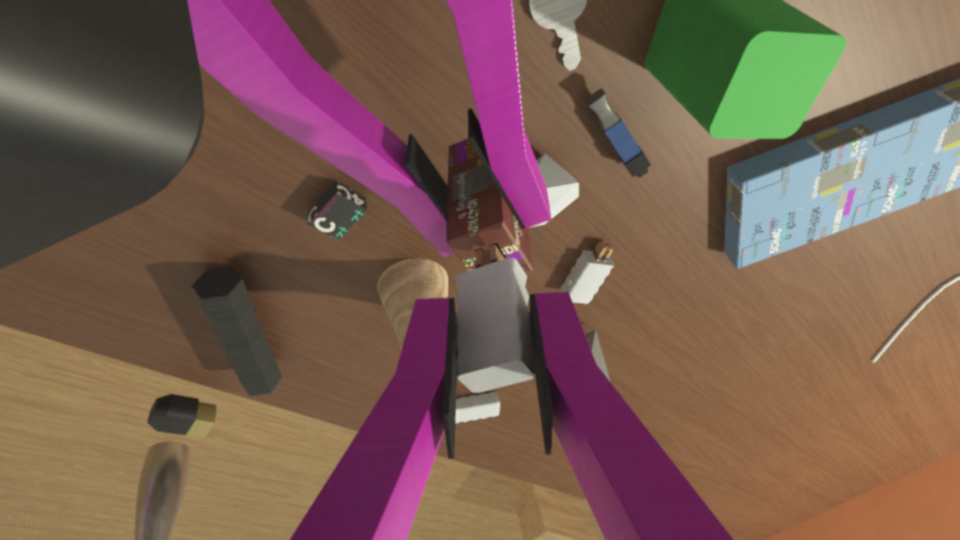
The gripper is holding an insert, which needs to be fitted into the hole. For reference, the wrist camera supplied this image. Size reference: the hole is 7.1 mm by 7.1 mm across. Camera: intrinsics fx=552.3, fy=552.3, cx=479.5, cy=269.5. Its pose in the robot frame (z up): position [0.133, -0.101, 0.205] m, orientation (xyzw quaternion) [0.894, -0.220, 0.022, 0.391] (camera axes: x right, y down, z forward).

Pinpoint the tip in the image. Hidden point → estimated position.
(489, 252)
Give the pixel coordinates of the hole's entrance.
(490, 253)
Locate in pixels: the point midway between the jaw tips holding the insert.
(492, 316)
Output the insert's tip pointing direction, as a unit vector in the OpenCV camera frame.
[-0.02, -0.76, 0.65]
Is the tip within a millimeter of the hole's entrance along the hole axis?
No
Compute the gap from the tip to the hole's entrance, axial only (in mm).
2.6 mm
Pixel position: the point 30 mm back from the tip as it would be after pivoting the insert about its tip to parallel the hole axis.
(494, 342)
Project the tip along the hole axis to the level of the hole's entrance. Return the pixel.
(489, 246)
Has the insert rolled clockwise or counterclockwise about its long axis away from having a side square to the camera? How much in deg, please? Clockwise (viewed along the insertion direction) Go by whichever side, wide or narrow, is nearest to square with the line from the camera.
Counterclockwise, 23°
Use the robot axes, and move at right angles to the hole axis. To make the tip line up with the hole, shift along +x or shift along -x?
-x
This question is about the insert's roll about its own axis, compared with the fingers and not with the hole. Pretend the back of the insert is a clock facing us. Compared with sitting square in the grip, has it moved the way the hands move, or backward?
It has moved backward, 23°.
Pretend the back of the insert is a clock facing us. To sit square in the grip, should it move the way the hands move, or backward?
It should move the way the hands move, 23°.
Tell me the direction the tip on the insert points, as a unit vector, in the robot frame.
[0.20, 0.00, -0.98]
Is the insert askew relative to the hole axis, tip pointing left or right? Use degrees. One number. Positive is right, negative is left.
0
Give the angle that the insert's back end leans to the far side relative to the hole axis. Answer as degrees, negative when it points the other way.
0
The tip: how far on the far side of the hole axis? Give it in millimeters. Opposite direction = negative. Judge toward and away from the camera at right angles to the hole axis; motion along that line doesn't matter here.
-3.4
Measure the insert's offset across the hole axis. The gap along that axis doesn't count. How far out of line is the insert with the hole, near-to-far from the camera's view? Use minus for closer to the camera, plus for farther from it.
-3.4 mm
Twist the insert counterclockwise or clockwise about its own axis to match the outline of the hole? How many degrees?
0°
